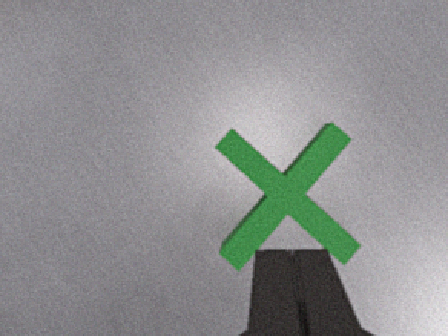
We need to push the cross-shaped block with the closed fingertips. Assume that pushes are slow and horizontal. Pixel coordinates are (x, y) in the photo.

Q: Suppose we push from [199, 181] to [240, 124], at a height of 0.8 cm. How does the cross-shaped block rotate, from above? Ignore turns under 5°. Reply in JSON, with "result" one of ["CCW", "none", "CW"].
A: {"result": "CW"}

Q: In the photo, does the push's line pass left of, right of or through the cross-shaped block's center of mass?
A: Left of it

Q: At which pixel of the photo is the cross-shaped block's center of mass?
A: [285, 192]

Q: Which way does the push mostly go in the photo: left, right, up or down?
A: up
